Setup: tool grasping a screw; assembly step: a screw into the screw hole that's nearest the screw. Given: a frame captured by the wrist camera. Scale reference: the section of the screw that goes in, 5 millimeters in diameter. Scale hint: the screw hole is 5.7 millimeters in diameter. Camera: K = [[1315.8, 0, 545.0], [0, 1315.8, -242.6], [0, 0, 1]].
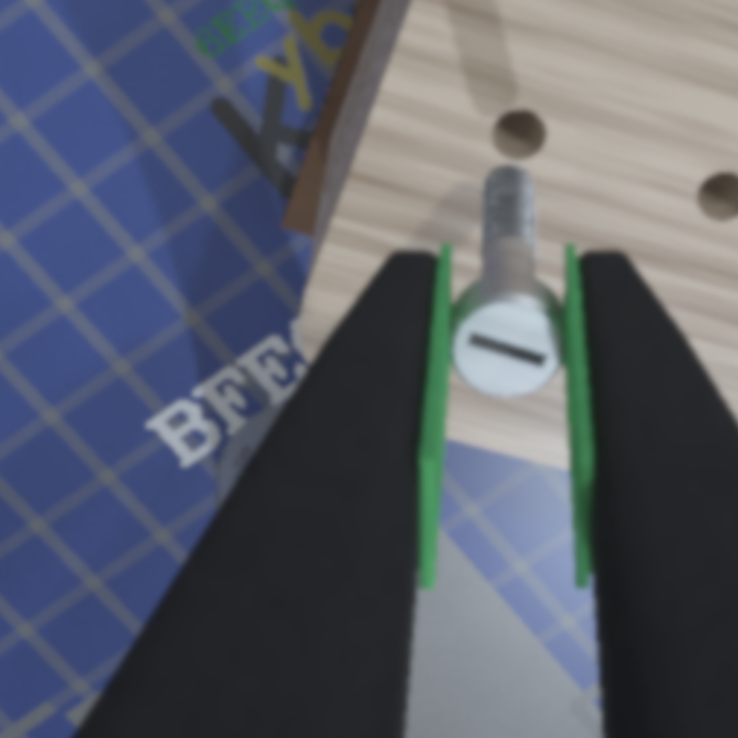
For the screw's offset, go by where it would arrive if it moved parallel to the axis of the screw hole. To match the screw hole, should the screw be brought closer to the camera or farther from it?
Closer

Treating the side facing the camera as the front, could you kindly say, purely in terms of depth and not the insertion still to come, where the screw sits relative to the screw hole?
Behind it

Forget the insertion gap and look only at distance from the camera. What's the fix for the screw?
Move it toward the camera.

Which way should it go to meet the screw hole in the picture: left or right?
Right

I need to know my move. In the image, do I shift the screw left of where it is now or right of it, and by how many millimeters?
Right of it, 1.6 mm

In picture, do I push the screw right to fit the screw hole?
Yes

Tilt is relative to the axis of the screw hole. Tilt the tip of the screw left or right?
Left
